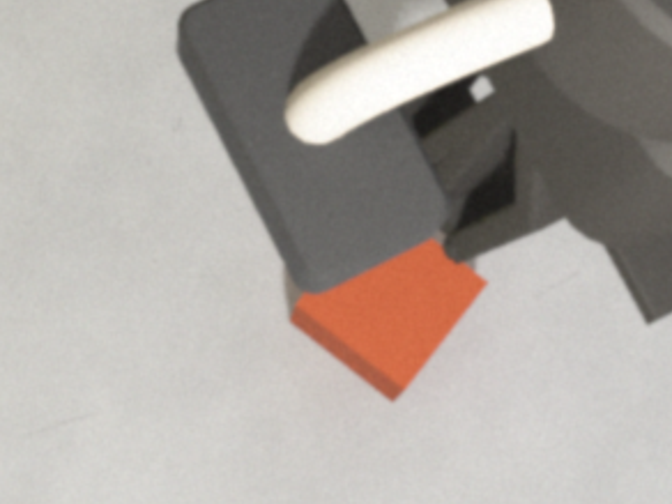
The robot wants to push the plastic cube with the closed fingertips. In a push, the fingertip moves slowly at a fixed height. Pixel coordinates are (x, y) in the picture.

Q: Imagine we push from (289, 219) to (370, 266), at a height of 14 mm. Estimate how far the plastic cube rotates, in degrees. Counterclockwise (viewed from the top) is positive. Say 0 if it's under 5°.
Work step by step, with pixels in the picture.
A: In the picture, it goes mostly right.
The center of mass is at (386, 302). Projected to the push's height, it's at (383, 306).
The push's line passes above the center of mass.
Pushing right, above the center of mass, turns it clockwise.
Answer: -31
